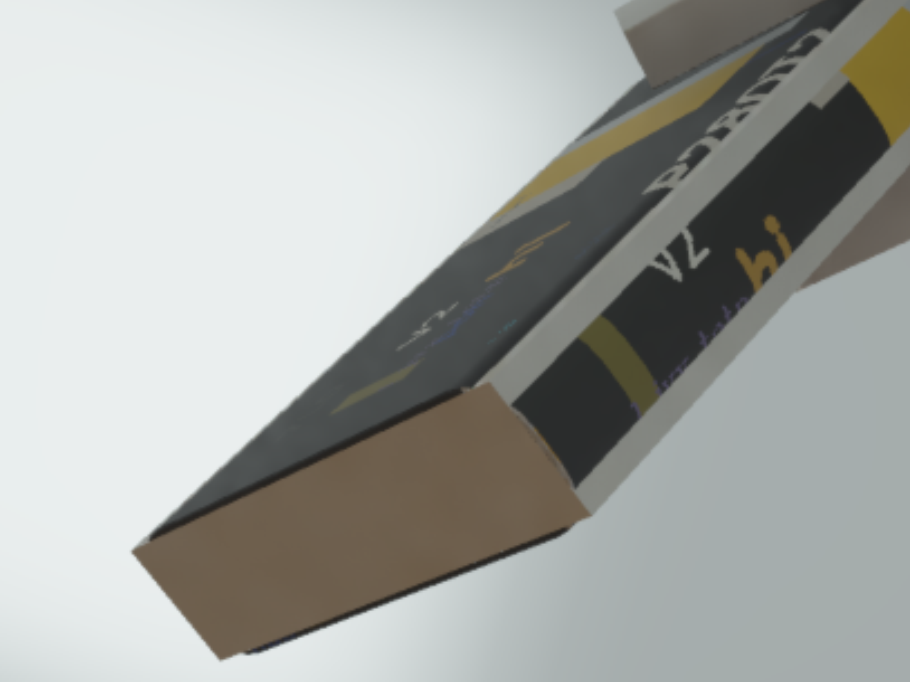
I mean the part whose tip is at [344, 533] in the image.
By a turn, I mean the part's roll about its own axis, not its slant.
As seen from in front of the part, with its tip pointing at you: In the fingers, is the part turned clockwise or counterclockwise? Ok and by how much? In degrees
counterclockwise, 12°
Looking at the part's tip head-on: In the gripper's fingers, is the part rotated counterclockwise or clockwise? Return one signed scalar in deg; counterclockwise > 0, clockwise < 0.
12
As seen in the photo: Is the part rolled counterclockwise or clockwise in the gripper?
counterclockwise
